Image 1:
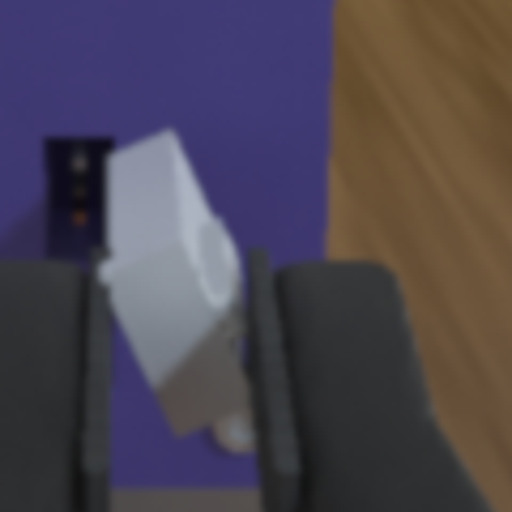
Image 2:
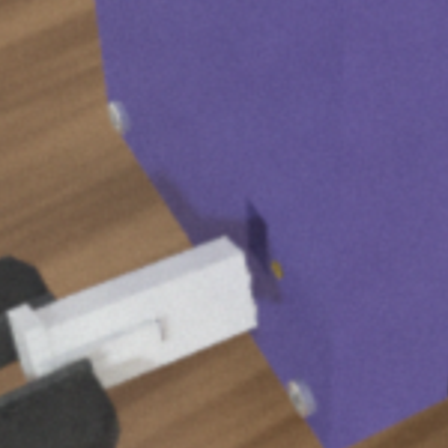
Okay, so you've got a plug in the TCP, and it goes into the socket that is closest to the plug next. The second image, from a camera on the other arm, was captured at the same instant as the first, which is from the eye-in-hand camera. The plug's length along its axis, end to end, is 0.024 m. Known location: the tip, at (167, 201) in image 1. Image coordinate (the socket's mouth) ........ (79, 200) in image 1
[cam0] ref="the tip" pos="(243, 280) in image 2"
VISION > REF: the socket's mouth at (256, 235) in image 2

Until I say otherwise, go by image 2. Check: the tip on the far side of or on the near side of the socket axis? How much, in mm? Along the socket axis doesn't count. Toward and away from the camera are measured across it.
near side, 4.9 mm
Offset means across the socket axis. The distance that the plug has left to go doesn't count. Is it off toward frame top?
No
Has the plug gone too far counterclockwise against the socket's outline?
Yes
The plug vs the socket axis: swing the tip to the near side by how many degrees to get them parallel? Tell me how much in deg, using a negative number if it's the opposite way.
+3.0
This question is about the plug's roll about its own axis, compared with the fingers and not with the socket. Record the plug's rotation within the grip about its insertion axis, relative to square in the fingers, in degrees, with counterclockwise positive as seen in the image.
+24.0°
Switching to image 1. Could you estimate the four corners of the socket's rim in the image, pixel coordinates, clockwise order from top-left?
(43, 136), (114, 135), (114, 262), (44, 262)
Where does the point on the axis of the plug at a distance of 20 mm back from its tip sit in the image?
(177, 313)
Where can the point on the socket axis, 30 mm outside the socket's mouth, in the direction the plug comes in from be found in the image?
(69, 404)
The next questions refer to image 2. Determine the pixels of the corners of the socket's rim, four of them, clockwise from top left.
(245, 193), (266, 224), (267, 276), (247, 246)
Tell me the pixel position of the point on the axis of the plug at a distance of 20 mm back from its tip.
(66, 351)
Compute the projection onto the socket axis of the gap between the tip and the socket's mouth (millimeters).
4.7 mm
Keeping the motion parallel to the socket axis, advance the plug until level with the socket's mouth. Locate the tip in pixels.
(282, 263)
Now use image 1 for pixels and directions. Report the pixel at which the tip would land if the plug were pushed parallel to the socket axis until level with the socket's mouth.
(166, 174)
